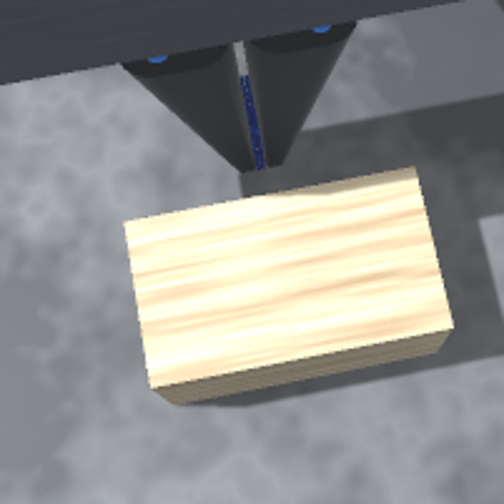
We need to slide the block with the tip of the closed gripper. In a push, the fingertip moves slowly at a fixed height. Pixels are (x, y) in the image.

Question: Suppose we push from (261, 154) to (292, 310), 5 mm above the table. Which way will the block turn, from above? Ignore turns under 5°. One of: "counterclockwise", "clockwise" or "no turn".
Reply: no turn
